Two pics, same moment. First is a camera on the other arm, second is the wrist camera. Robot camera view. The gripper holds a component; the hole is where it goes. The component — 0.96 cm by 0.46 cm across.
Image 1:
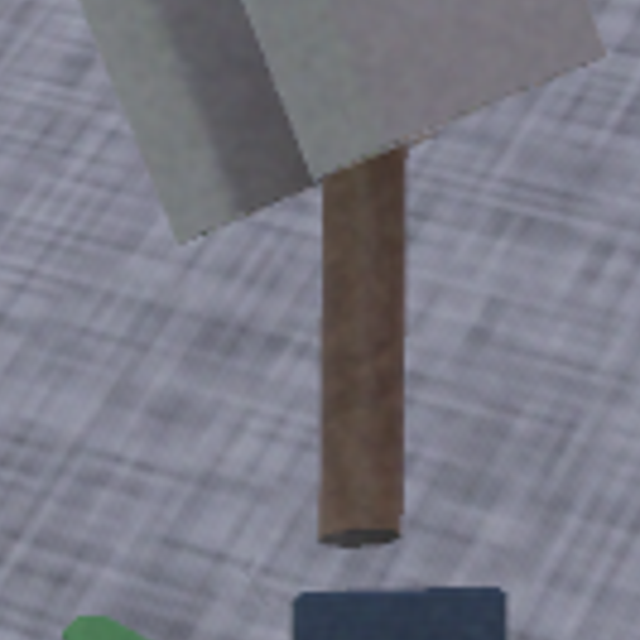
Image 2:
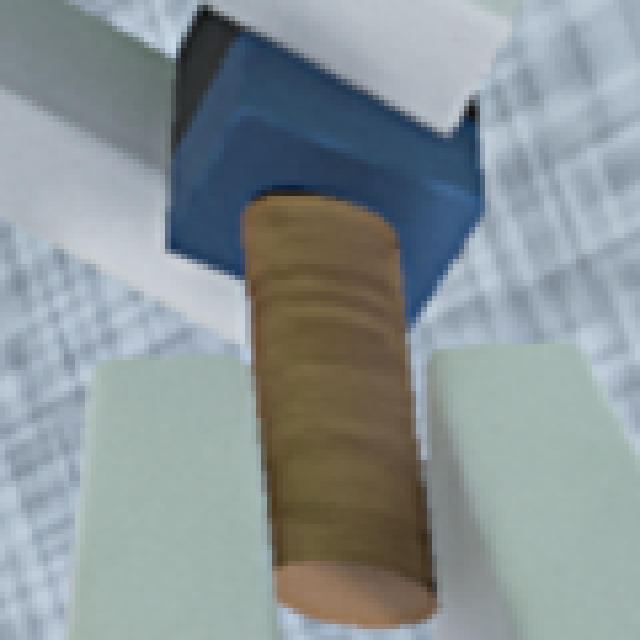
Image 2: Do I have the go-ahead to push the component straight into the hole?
Not yet. Tilt the component's rear end 2.7° to the left and 4.0° toward the viewer, pivoting on its leading end. Twist it 8.5° clockwise, as seen from its rear end. Move the component 2.2 mm away from the viewer. Then slide it straight in.
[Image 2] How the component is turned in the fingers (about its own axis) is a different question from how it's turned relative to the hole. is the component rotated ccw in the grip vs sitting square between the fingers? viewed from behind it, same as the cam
no
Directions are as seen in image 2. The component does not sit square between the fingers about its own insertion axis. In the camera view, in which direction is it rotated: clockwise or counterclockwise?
Clockwise
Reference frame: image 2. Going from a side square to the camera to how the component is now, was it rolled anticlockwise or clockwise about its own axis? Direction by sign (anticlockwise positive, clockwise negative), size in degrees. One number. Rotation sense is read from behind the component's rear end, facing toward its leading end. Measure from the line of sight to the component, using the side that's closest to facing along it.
-21.3
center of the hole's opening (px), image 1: [393, 592]
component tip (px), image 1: [360, 538]
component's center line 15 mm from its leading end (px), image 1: [363, 276]
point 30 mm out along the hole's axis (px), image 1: [380, 63]
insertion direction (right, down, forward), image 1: [0.03, 1.00, 0.07]
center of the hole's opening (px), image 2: [324, 230]
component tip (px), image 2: [320, 228]
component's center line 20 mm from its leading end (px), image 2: [338, 451]
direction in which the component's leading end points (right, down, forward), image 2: [0.00, -0.71, 0.71]
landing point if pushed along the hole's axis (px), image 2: [319, 199]
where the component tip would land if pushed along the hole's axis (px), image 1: [361, 593]
